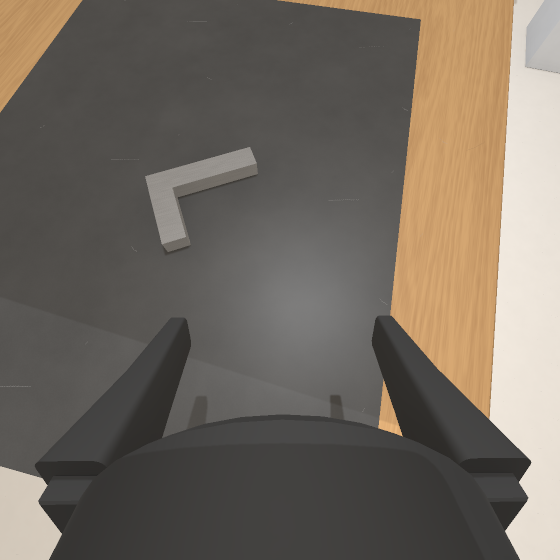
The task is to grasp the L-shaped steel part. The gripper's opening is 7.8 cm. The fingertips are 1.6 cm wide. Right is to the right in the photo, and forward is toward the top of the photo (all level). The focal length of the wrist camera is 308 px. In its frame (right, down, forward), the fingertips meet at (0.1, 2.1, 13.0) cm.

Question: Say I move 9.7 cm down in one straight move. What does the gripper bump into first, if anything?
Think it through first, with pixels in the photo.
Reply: Path of the gripper's tip: (281, 330) to (281, 357)
Height above the table: 9.2 cm to -0.5 cm
After 8.8 cm, a finger hits the table at (339, 364).
Answer: The table
